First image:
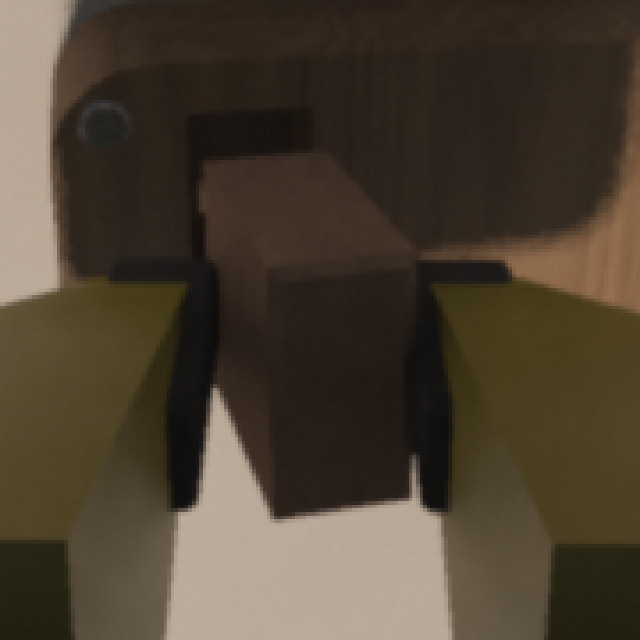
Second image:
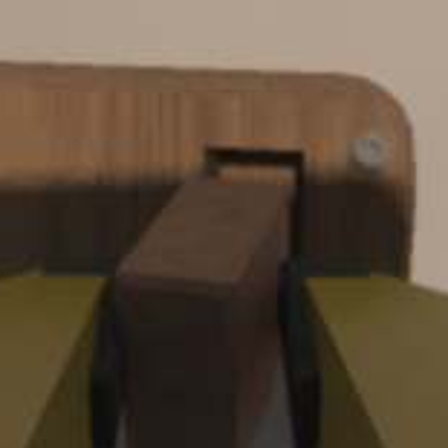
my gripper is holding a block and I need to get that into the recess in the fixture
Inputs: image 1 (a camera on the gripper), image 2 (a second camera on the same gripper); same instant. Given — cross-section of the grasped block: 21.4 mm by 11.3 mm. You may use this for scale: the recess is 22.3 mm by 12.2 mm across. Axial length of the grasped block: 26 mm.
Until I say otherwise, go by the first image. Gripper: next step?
Tilt the block's tail end 7° left and 4° to the far side, pivoting on its leading end. Then slide it straight in.
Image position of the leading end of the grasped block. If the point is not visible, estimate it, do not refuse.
x=265, y=263
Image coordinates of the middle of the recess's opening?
x=251, y=214
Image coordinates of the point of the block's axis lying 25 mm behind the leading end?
x=340, y=386
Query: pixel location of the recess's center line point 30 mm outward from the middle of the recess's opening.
x=299, y=382
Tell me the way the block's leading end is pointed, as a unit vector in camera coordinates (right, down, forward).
[-0.24, -0.34, 0.91]
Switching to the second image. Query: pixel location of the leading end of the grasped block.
x=240, y=265
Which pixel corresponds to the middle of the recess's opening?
x=252, y=237
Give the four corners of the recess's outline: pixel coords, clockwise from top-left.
x=203, y=146, x=305, y=151, x=299, y=325, x=202, y=318
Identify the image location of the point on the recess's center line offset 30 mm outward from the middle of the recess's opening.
x=213, y=333
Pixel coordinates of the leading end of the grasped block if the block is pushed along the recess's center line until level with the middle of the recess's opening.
x=251, y=237
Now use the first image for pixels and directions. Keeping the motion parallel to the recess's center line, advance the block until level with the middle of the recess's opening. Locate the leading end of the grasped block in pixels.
x=252, y=214
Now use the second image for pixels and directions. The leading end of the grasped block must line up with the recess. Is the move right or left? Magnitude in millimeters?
0.0 mm
